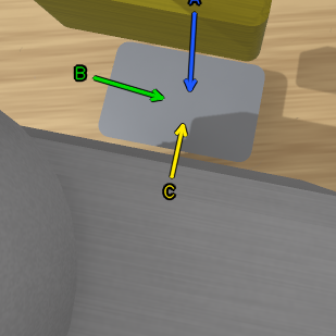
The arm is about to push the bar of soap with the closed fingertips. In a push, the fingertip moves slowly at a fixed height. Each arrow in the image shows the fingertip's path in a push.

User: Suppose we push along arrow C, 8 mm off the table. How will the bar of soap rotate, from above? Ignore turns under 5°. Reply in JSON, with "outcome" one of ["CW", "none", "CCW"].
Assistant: {"outcome": "none"}
